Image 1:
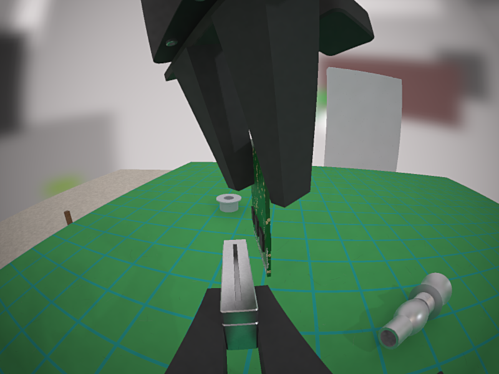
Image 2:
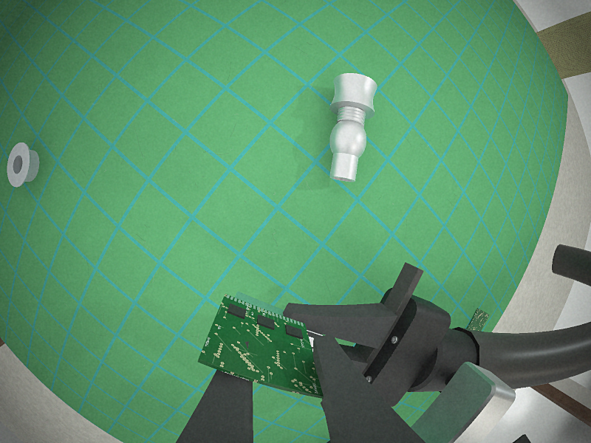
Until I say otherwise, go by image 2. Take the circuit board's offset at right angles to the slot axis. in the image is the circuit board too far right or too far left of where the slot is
too far left

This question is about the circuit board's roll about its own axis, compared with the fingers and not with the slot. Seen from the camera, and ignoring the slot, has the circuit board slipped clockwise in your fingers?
Yes

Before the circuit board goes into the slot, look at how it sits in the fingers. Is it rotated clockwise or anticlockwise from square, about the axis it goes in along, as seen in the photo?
It's rotated clockwise from square.

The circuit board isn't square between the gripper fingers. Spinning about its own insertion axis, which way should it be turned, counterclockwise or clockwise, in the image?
counterclockwise

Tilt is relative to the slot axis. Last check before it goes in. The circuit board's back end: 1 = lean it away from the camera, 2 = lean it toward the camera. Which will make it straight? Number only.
2

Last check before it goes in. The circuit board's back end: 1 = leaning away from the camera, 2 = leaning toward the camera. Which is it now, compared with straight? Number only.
1

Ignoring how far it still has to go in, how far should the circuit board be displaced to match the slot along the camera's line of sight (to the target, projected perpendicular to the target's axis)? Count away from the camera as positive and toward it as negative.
+16 mm
